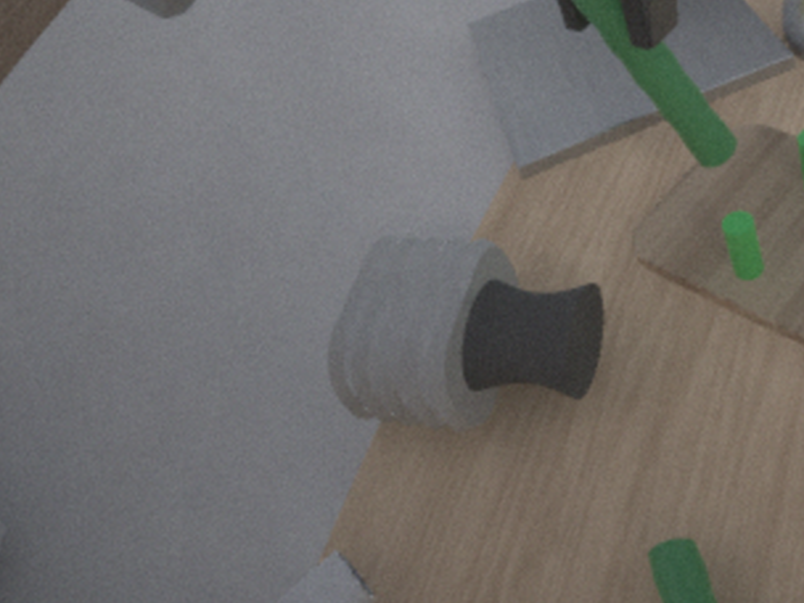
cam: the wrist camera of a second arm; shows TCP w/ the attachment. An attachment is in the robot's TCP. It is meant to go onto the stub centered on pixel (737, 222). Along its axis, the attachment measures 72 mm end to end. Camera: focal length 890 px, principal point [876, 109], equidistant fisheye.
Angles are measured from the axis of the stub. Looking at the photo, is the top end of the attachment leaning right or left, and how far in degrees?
Left, 19°
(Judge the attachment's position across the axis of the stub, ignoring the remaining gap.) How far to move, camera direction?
24.6 mm toward the camera.
